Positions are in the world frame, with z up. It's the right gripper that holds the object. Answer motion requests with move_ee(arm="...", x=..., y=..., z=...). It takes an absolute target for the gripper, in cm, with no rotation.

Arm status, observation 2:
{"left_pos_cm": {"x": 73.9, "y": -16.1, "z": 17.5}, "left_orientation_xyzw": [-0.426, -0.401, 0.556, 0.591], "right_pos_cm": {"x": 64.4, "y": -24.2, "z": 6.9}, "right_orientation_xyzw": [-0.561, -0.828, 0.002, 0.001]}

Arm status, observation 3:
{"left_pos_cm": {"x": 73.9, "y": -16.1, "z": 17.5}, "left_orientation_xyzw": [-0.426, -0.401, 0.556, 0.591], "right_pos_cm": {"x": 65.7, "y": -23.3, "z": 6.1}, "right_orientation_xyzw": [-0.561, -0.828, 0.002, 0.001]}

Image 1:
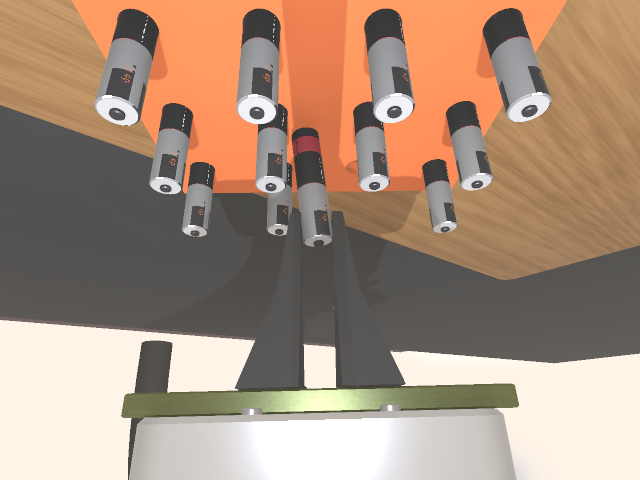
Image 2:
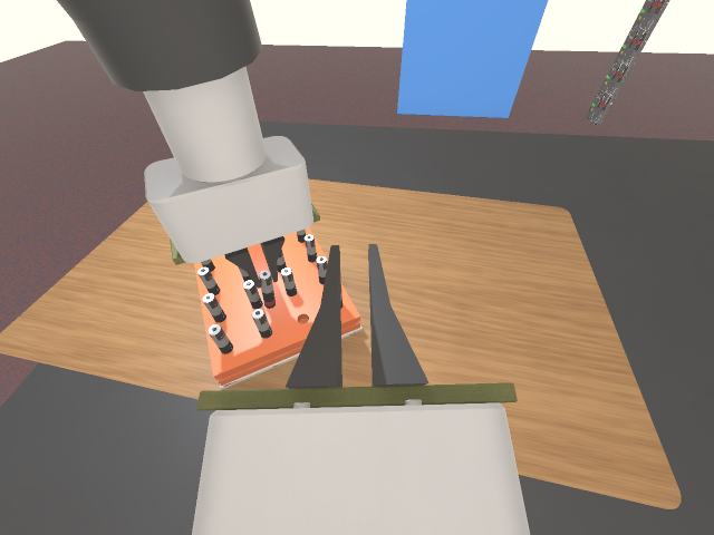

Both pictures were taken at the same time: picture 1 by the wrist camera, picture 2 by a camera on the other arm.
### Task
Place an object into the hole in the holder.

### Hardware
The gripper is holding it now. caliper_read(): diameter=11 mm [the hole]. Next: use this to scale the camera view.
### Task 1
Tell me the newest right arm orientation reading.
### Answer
[-0.561, -0.828, 0.002, 0.001]
